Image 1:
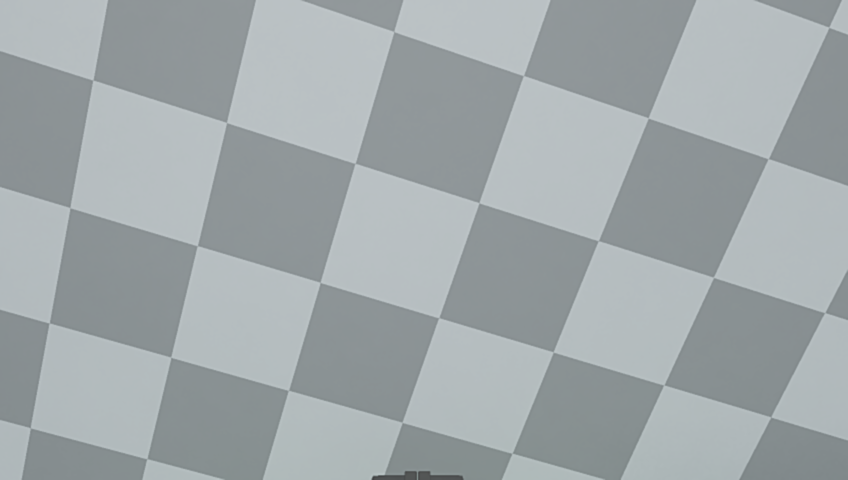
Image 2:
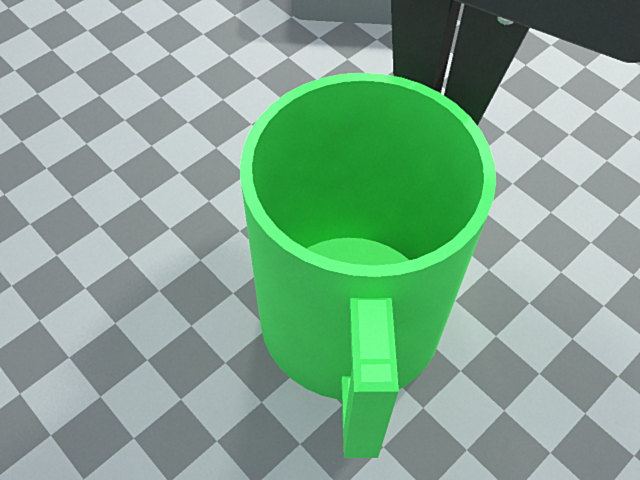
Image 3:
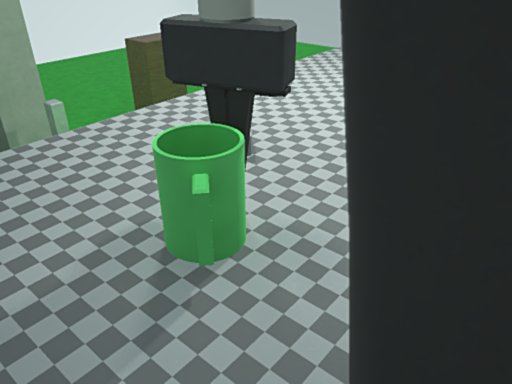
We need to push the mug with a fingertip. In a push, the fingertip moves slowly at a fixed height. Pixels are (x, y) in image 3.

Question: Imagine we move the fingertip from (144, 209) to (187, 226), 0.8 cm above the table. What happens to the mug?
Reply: It slides along with almost no turn.
